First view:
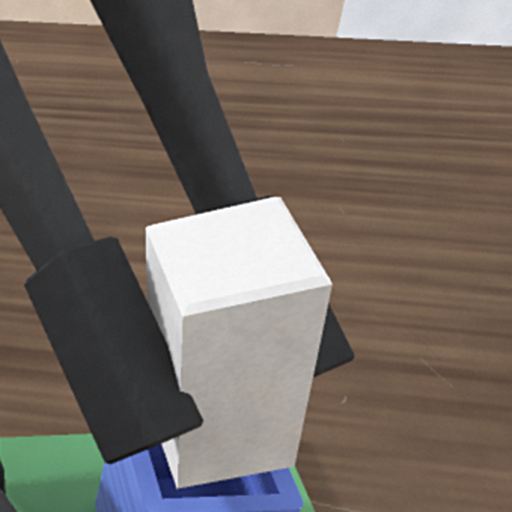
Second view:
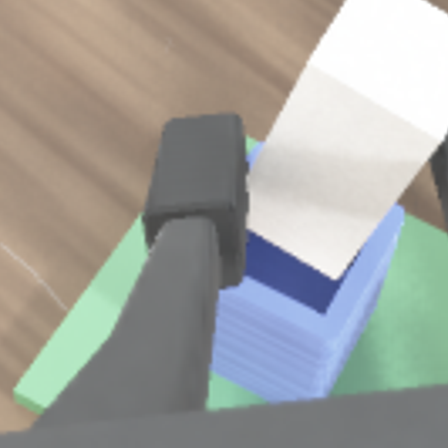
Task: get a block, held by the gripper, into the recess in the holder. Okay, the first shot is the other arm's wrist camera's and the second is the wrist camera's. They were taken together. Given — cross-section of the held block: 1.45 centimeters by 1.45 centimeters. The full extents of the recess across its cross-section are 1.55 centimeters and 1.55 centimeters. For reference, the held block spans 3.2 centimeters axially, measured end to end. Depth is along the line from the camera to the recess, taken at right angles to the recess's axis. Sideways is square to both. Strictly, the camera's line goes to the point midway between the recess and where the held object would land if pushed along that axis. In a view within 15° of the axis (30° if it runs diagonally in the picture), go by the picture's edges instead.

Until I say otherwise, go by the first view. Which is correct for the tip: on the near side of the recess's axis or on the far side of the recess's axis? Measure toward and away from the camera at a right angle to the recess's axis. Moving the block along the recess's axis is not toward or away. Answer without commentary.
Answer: near side
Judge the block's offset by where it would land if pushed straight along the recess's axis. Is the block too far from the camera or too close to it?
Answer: Too close to the camera, by 1.4 mm.
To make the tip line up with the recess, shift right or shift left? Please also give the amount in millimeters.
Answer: left, 0.8 mm
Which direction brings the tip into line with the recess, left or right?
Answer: left
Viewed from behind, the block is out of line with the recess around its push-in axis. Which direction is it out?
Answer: Counterclockwise
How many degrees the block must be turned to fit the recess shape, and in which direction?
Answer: 2° clockwise
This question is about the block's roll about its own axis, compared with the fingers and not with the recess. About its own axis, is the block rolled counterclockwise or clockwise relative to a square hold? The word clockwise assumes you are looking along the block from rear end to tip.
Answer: clockwise
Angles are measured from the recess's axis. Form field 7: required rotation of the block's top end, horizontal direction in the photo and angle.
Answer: Right, 9°
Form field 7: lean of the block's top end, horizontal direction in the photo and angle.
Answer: Left, 9°
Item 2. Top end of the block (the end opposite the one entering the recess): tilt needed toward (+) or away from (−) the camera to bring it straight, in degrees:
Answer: -8°
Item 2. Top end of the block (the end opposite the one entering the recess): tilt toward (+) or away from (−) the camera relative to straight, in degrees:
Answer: 8°
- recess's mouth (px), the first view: (205, 452)
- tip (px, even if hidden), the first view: (217, 437)
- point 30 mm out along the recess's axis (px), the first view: (267, 276)
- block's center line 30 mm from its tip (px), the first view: (232, 265)
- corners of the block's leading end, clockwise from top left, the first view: (155, 410), (251, 391), (285, 466), (181, 485)
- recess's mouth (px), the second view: (295, 235)
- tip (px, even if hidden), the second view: (305, 204)
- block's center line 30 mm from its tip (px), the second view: (397, 60)
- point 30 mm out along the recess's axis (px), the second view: (324, 82)
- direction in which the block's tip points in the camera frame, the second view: [-0.34, 0.52, 0.78]
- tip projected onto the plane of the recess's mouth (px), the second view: (301, 225)
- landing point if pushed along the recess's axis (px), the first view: (208, 460)
